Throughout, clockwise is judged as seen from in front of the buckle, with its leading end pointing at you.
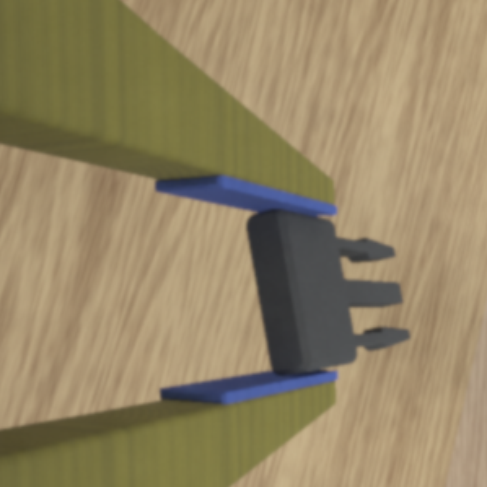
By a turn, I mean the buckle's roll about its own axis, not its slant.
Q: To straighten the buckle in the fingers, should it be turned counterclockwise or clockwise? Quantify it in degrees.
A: 11 degrees counterclockwise
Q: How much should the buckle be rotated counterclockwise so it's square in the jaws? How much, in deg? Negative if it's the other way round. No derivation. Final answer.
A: +11
